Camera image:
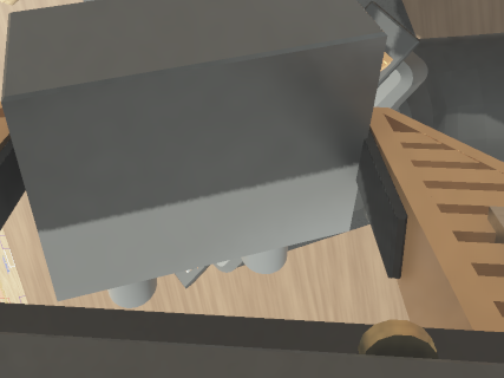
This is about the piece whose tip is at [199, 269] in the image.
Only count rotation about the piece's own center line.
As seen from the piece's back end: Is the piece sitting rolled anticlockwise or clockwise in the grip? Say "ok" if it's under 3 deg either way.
anticlockwise
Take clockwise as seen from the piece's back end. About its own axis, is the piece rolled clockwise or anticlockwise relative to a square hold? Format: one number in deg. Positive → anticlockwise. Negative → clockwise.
+18
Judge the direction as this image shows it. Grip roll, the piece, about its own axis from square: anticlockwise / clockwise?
anticlockwise
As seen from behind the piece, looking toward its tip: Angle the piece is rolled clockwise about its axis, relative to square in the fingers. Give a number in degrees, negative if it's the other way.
-18
